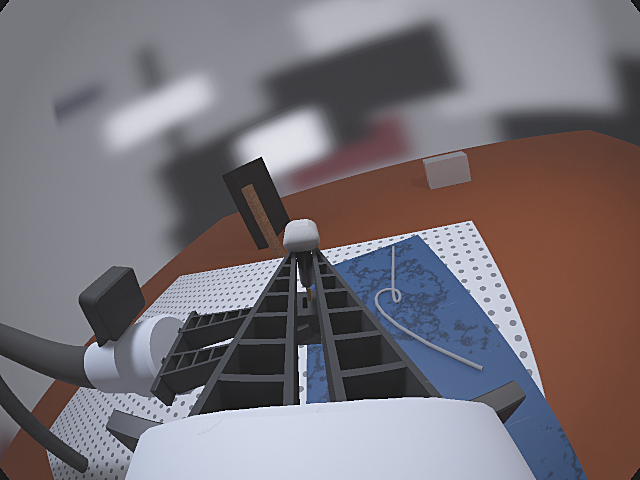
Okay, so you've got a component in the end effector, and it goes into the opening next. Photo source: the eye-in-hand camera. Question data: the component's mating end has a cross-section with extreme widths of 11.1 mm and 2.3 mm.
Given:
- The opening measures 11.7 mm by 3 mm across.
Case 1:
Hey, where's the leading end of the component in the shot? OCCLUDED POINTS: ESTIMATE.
x=309, y=296
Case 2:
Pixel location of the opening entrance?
x=304, y=302
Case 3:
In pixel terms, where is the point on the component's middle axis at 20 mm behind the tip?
x=305, y=265
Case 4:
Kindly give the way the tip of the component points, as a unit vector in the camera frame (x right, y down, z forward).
[0.09, 0.93, 0.35]
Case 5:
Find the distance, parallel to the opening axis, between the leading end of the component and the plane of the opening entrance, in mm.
5 mm
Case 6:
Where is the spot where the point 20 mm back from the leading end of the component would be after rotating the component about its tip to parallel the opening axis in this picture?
x=307, y=265
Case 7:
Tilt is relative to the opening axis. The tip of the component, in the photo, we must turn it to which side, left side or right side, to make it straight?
left
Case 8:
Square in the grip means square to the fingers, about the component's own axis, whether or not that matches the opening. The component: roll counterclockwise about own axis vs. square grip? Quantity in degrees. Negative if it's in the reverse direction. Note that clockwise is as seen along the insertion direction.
0
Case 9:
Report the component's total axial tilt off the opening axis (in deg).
4
